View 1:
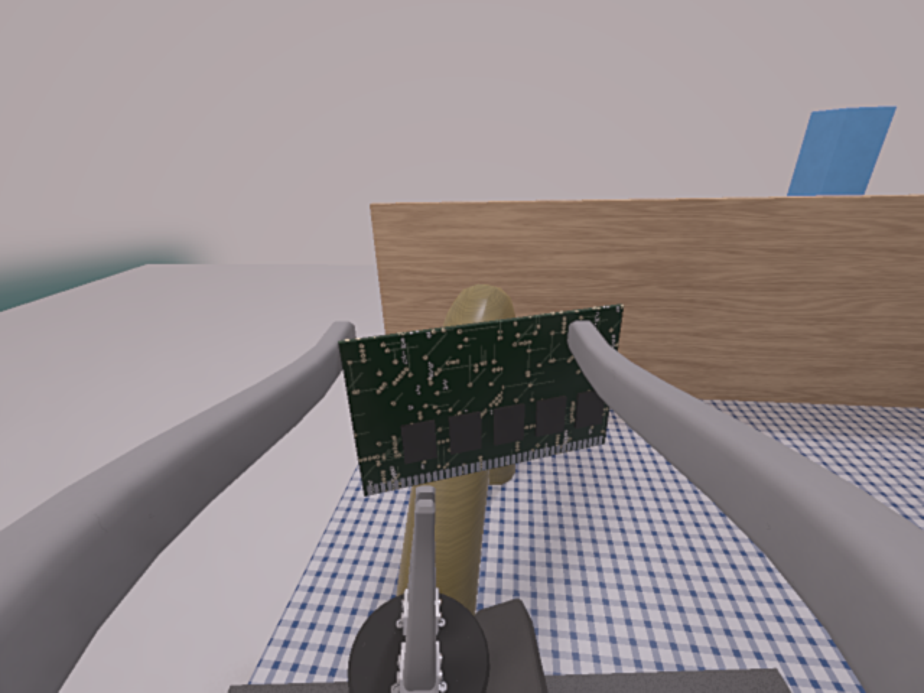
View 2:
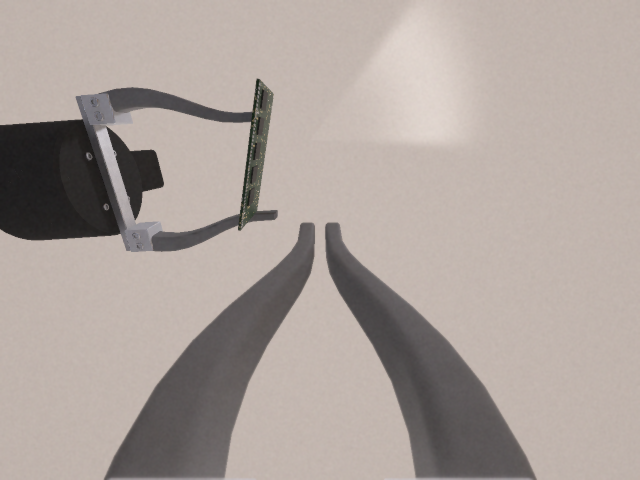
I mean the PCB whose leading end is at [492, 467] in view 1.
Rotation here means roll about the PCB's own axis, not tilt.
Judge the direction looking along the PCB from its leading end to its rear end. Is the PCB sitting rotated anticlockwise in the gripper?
no
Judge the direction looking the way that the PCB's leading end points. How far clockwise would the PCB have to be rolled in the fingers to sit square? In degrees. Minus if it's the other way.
15.7
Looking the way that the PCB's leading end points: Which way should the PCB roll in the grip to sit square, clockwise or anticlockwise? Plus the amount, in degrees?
15.7 degrees clockwise
